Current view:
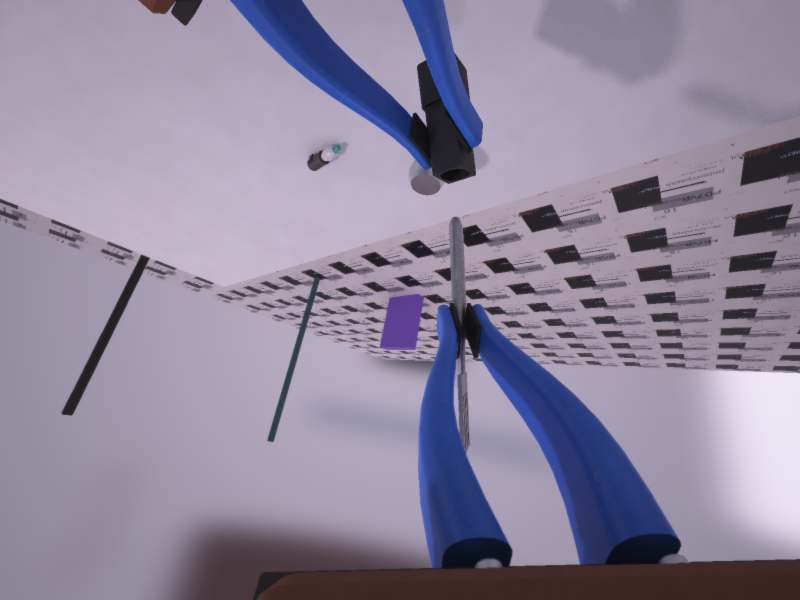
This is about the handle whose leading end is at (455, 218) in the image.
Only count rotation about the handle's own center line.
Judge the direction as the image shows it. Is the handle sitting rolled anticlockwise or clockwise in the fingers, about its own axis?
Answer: Anticlockwise

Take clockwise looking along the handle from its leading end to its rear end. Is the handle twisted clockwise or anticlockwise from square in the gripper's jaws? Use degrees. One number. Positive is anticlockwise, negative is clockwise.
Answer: -20

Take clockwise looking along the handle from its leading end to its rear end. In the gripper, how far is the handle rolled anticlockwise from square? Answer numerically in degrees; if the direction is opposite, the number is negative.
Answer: -20
